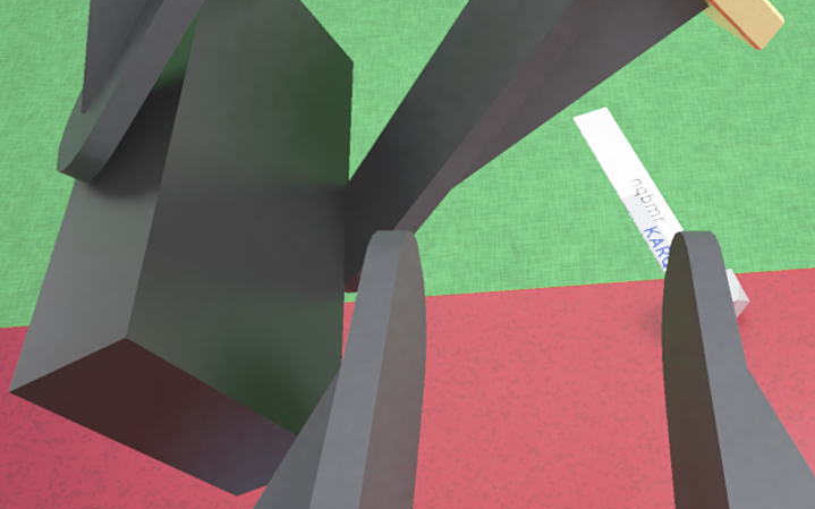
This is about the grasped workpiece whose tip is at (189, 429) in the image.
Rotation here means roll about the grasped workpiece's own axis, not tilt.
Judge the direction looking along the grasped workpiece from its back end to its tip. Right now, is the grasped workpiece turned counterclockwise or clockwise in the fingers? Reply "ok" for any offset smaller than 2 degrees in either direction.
Counterclockwise

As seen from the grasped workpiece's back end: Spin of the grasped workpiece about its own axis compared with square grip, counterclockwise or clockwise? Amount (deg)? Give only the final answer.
Counterclockwise, 18 degrees

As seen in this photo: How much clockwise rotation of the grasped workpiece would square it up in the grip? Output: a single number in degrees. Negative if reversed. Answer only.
-18
